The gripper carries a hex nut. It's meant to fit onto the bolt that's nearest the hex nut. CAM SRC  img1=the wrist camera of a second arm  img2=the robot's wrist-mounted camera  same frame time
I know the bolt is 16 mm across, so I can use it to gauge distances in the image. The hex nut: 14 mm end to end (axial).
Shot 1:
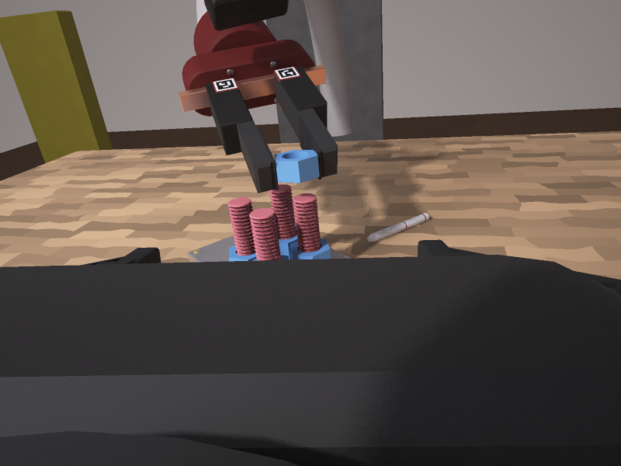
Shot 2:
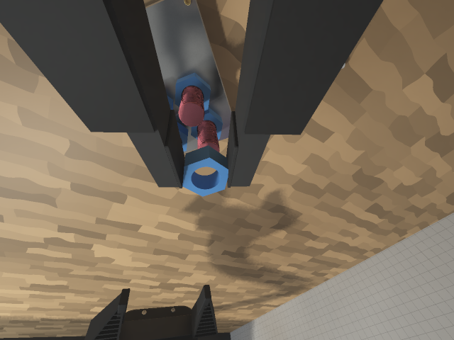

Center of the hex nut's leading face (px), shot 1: (297, 176)
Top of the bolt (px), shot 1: (304, 197)
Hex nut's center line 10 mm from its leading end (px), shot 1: (296, 160)
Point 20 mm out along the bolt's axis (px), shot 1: (301, 167)
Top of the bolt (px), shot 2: (208, 151)
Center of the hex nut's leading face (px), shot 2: (205, 165)
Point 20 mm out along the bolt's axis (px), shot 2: (210, 169)
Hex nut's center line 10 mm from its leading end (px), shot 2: (205, 174)
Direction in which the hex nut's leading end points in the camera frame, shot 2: [-0.13, -0.60, 0.79]
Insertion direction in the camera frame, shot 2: [-0.13, -0.61, 0.78]
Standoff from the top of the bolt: 15 mm
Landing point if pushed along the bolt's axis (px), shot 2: (204, 152)
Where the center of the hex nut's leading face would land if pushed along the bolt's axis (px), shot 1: (300, 198)
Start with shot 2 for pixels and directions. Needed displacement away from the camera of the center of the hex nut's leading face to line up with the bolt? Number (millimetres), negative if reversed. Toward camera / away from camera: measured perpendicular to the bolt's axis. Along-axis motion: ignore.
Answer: 0
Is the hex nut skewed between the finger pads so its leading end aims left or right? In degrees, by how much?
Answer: Left, 4°
